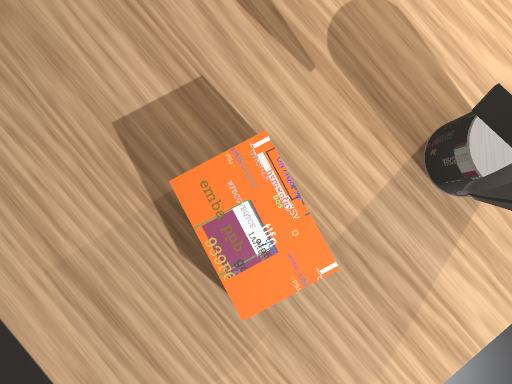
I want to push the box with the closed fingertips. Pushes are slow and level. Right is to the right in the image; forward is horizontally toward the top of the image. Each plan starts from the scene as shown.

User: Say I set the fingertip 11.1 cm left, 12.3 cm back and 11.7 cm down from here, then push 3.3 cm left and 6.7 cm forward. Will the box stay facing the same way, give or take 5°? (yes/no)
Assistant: yes

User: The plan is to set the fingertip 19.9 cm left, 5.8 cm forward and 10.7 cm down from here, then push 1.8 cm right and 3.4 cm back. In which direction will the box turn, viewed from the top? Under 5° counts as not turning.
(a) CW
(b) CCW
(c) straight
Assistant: c

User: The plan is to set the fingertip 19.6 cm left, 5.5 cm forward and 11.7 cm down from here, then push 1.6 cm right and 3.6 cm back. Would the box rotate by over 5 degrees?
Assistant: No

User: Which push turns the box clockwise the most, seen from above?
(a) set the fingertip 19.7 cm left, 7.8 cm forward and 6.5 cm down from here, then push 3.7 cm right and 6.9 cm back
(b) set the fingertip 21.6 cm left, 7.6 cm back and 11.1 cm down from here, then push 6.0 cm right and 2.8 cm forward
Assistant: (a)

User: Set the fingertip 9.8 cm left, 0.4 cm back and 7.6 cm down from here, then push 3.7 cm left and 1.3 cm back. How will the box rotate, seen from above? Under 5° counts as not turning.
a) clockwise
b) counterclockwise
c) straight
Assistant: c

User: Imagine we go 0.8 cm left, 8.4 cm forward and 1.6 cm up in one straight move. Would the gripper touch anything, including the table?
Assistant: No
